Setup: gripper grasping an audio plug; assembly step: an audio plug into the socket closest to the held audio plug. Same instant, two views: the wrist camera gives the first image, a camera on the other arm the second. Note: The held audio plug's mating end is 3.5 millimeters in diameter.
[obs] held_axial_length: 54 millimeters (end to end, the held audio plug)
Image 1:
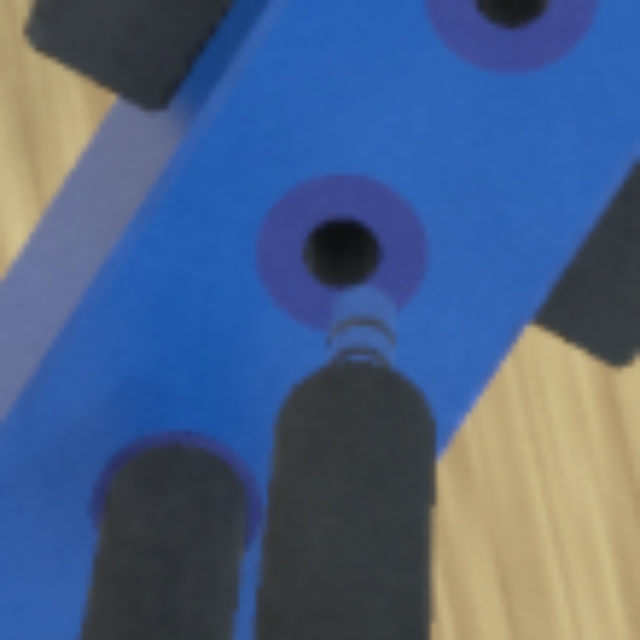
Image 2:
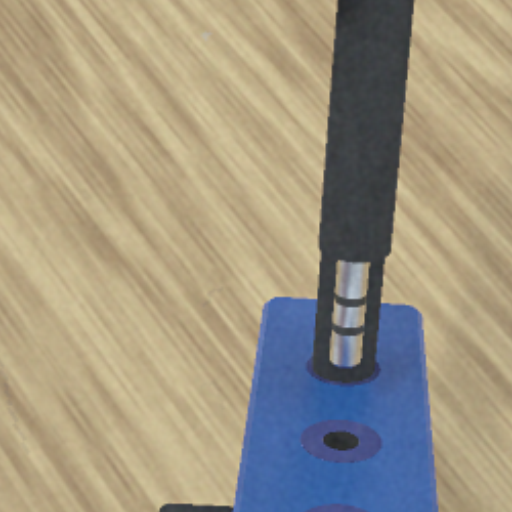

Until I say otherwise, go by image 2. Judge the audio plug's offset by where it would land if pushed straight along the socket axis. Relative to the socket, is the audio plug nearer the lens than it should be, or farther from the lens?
Nearer
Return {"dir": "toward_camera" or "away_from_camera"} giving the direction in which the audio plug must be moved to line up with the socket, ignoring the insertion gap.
{"dir": "away_from_camera"}
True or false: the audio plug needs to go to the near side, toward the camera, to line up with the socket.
False
